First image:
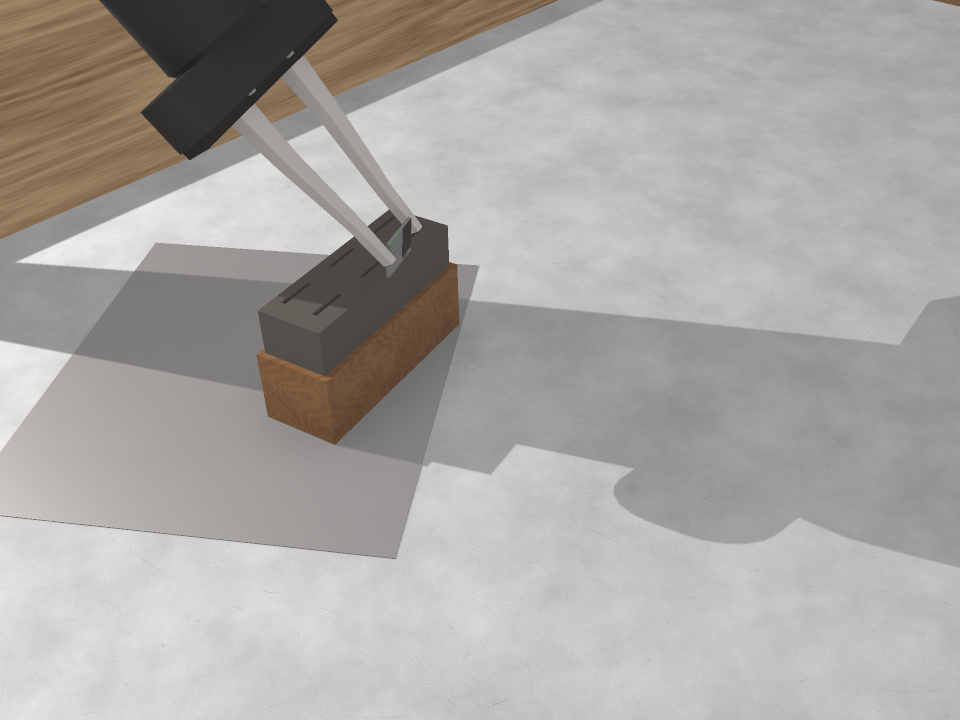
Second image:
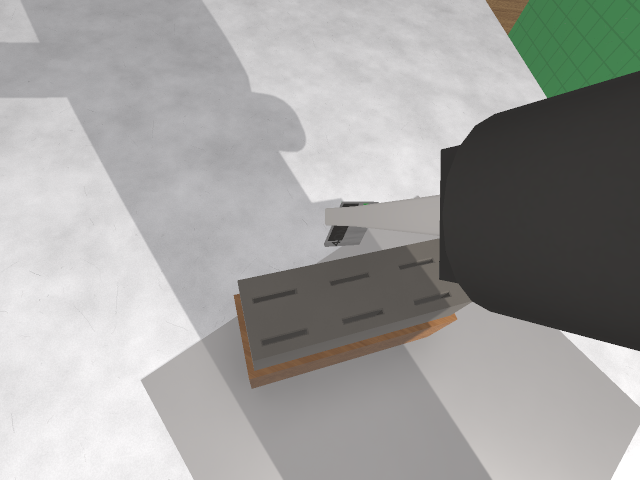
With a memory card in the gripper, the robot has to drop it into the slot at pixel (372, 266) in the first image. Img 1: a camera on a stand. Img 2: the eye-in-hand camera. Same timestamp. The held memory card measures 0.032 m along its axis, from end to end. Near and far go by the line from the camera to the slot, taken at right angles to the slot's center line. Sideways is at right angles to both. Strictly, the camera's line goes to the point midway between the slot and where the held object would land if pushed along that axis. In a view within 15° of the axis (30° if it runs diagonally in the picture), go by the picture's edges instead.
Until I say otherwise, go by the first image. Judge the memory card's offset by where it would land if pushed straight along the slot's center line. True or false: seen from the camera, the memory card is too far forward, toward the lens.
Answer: True
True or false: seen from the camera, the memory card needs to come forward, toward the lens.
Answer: False
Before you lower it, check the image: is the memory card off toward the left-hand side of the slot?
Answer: No
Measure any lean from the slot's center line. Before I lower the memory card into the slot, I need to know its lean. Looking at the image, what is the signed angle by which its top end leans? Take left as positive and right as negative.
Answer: -3°
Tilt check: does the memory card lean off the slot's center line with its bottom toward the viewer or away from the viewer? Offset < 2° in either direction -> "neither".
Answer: away
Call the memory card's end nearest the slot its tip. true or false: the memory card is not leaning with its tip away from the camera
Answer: false
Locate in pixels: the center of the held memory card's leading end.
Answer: [398, 263]
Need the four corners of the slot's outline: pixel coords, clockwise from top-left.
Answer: [359, 275], [382, 256], [385, 257], [362, 276]
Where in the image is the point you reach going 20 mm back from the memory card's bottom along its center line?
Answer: [398, 243]
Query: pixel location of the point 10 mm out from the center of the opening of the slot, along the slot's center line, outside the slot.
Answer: [371, 252]
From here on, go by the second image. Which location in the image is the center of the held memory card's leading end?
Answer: [341, 244]
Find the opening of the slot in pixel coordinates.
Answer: [350, 278]
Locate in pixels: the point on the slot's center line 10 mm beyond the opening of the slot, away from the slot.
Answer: [354, 271]
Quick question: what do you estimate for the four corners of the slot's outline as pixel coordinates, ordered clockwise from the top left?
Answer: [330, 281], [368, 272], [369, 276], [331, 284]
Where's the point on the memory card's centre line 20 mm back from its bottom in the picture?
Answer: [353, 219]
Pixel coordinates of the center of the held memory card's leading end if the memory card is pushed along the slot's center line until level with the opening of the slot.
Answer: [339, 250]
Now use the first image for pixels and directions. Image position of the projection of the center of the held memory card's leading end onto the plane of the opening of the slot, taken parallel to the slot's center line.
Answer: [399, 274]
